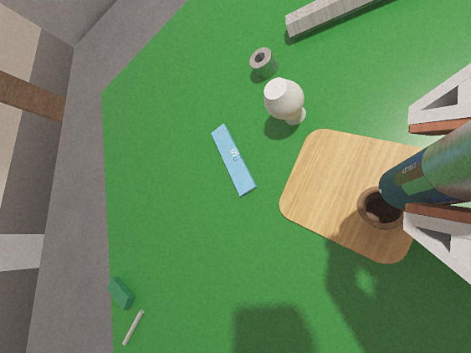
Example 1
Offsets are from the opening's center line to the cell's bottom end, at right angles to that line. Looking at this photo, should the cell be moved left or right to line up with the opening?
It should be moved left.

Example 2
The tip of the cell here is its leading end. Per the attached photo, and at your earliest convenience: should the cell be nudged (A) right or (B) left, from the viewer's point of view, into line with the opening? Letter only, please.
B

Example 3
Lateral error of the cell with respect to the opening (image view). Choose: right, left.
Right

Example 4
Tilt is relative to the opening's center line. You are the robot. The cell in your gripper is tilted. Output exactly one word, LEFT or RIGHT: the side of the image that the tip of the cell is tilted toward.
LEFT

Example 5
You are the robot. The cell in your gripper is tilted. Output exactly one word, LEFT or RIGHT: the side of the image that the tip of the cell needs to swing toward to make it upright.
RIGHT

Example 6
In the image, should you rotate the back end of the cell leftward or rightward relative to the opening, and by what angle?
Leftward, 16°

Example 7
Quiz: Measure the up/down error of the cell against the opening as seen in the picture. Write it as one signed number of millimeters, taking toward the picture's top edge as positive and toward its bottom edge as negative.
+2 mm

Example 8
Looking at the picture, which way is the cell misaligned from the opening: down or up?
Up
